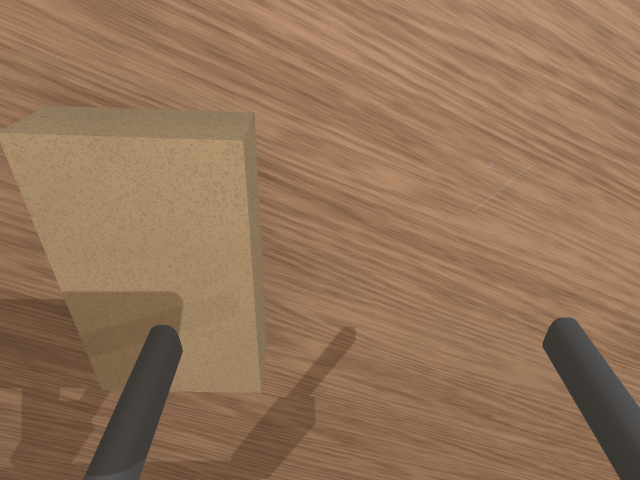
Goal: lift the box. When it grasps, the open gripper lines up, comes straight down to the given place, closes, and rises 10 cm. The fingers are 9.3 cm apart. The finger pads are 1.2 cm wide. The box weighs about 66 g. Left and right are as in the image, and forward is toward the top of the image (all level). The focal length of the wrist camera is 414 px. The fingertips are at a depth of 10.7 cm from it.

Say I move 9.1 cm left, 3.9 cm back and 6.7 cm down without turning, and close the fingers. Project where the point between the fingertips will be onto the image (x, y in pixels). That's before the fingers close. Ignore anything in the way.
(139, 285)

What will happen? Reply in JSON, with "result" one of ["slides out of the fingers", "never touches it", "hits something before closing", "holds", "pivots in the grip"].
{"result": "hits something before closing"}

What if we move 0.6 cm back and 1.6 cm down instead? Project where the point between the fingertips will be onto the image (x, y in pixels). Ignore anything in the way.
(356, 310)

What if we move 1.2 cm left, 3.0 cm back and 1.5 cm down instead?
(316, 363)

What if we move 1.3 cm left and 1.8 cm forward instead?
(311, 279)

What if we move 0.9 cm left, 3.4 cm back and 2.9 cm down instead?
(325, 341)

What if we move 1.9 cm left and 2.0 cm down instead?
(290, 284)

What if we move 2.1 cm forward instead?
(367, 270)

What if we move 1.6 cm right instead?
(426, 334)

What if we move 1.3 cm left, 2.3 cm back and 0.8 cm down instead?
(314, 369)
